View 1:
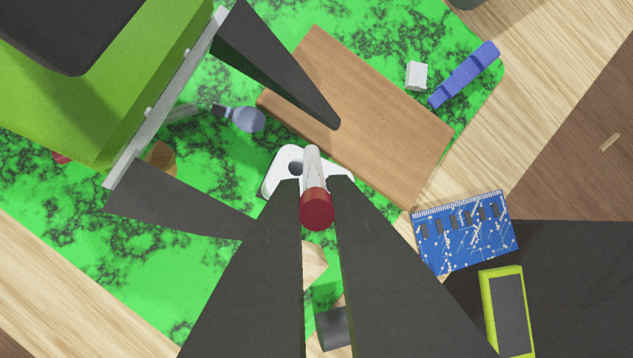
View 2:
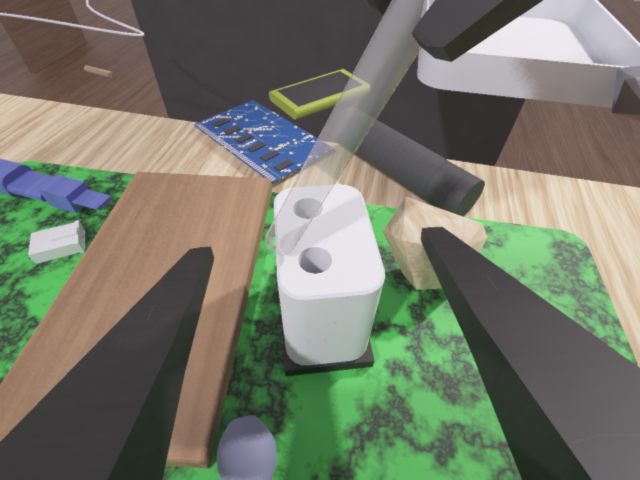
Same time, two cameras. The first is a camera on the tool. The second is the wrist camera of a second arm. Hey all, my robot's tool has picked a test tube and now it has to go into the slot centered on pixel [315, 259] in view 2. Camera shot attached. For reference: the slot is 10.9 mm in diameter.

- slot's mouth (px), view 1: (296, 167)
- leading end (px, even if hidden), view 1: (311, 152)
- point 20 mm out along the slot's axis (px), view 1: (302, 162)
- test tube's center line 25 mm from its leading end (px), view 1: (312, 162)
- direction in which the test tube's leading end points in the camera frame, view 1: [-0.03, -0.30, 0.95]
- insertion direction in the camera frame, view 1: [-0.21, 0.11, 0.97]
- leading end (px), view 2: (278, 244)
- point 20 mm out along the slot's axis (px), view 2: (315, 214)
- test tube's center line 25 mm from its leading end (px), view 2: (312, 185)
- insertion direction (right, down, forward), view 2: [-0.02, 0.66, 0.75]
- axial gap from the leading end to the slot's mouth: 5 mm
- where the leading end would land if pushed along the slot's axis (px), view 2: (279, 253)
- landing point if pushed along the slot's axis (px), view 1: (309, 153)

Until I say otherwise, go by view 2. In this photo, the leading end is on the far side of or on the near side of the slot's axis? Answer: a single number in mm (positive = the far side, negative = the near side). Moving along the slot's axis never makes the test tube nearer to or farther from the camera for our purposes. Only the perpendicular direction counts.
+3

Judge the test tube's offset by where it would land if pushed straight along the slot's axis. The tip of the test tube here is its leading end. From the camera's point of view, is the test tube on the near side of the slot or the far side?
The far side.

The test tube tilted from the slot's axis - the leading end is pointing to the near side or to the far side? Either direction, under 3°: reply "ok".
ok

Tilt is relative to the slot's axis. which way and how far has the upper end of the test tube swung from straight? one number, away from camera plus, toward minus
+2°

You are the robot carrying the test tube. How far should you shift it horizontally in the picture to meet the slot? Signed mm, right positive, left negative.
+11 mm

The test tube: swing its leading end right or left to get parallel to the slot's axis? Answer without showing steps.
right

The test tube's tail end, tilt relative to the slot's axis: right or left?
right

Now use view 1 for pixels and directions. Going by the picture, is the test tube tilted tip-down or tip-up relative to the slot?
tip-up

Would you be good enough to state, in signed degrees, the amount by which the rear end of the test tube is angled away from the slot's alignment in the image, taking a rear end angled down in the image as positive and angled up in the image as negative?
+24°
